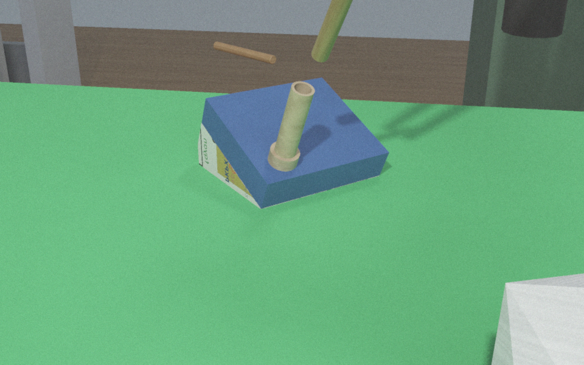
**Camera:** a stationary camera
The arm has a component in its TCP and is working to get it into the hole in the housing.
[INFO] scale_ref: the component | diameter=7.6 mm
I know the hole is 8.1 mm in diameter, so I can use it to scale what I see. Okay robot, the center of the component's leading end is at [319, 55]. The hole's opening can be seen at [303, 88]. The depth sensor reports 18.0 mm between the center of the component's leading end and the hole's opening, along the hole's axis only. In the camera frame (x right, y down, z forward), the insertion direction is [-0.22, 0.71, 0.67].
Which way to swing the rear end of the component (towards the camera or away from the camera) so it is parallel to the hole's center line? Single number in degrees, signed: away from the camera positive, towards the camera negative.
18
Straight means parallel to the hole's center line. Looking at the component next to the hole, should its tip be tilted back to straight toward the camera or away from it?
Its tip should be tilted back toward the camera.
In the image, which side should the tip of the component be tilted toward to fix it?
Right
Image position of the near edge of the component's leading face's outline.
[317, 61]
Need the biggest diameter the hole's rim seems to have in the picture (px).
18
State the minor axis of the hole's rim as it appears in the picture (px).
10
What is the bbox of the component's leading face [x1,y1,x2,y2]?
[312, 49, 326, 61]
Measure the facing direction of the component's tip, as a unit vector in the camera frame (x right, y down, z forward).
[-0.22, 0.46, 0.86]
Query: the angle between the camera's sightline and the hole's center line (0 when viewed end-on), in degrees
55
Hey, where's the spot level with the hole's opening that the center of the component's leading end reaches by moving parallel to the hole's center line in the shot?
[309, 89]
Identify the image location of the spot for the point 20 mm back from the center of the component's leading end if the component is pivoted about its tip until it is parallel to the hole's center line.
[331, 14]
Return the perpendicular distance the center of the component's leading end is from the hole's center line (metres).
0.0031
